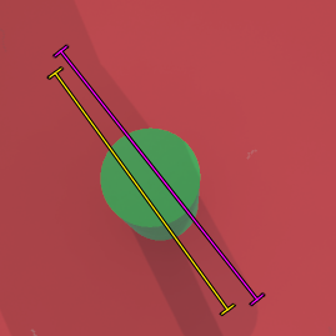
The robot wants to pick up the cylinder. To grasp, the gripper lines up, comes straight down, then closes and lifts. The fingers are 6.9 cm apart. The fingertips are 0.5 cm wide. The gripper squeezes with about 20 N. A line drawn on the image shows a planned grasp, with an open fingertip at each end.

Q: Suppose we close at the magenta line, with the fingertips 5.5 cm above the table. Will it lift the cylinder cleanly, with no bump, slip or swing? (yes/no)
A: no
